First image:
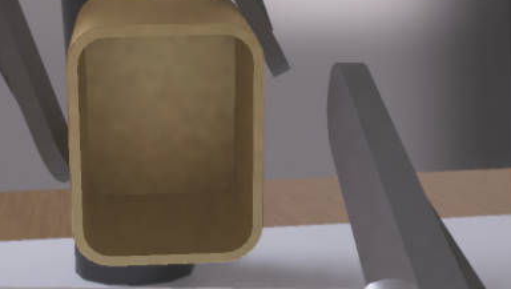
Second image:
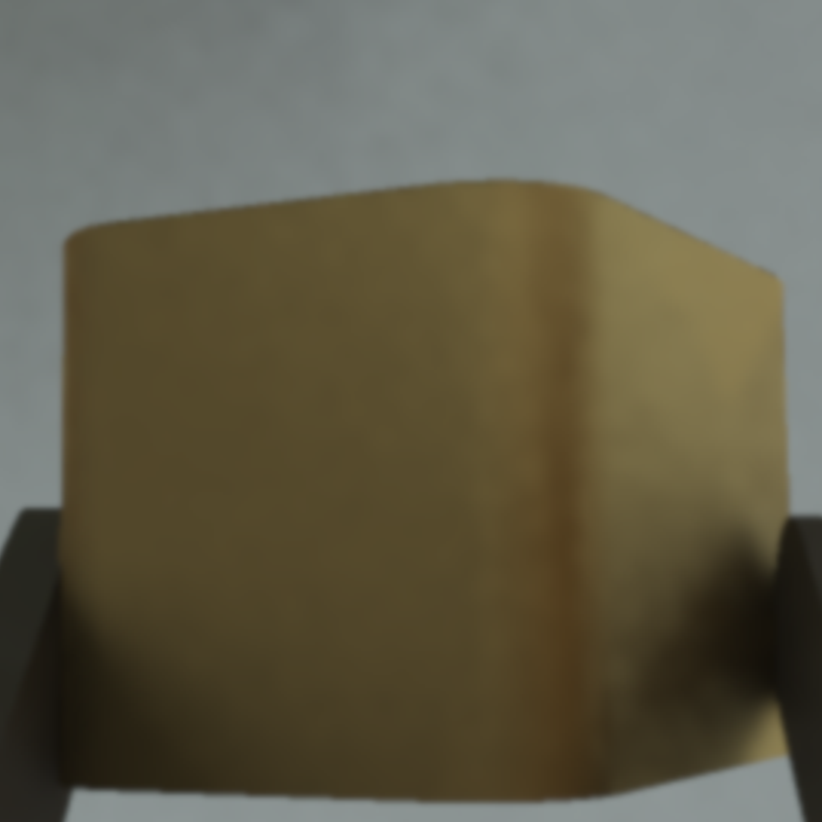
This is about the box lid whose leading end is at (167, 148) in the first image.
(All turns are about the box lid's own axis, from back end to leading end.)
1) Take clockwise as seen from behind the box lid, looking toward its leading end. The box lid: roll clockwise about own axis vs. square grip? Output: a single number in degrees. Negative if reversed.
-27
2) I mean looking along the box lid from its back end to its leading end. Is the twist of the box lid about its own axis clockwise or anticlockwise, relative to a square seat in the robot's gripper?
Anticlockwise
